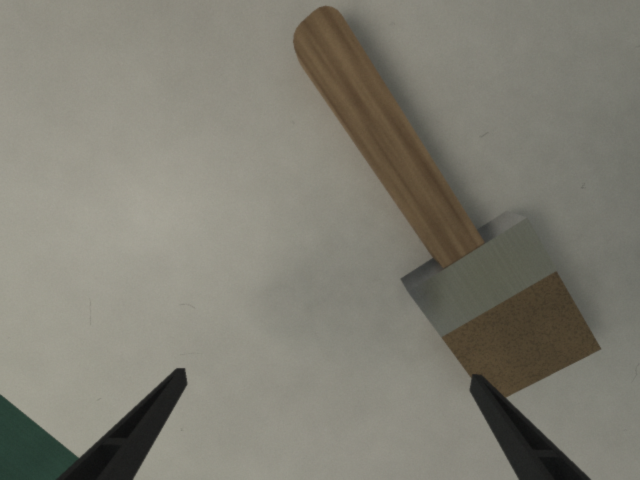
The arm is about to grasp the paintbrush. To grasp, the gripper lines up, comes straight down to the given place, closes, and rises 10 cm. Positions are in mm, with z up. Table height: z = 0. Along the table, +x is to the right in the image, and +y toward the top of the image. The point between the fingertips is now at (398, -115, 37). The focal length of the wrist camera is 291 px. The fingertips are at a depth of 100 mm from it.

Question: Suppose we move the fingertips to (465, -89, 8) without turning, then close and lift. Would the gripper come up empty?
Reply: No
